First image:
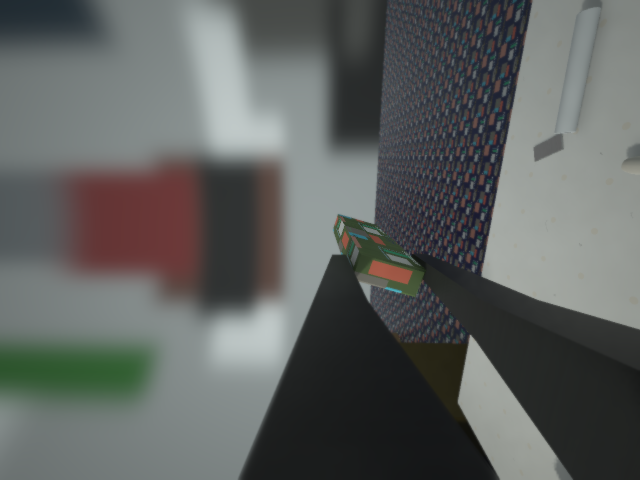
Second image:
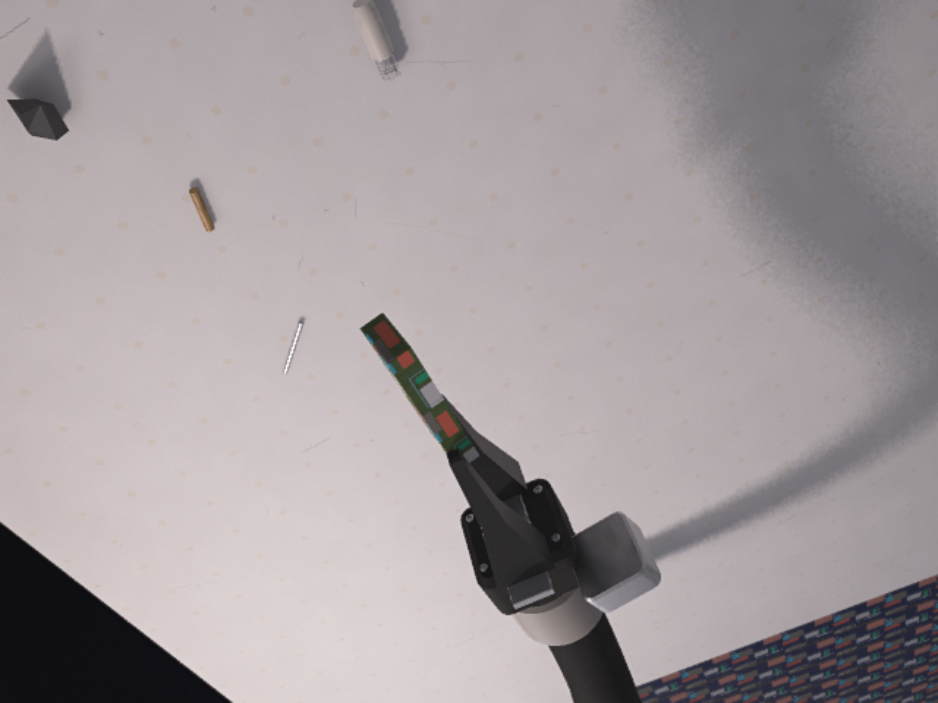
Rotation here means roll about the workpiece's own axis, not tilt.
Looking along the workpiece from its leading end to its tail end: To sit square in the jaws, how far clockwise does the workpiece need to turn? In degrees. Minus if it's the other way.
17
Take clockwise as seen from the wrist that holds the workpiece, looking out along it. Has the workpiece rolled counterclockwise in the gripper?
No
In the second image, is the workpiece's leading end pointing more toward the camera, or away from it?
Toward
